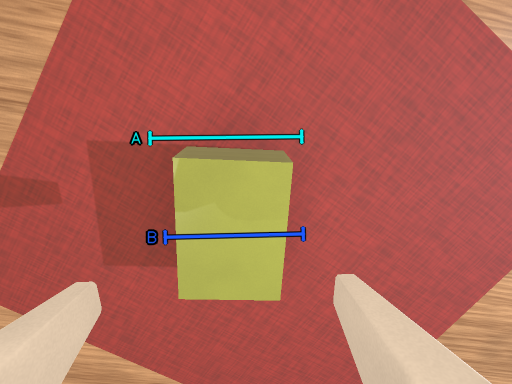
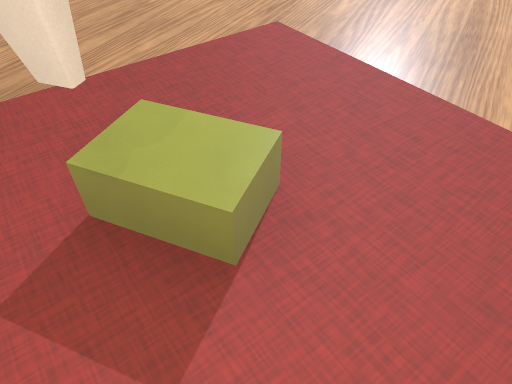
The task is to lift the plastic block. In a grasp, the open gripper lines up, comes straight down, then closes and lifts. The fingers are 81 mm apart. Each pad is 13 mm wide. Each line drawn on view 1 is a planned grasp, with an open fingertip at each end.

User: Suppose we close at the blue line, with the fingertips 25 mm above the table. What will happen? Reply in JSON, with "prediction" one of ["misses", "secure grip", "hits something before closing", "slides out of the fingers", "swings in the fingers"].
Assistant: {"prediction": "secure grip"}

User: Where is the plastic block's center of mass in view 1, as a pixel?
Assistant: [232, 222]
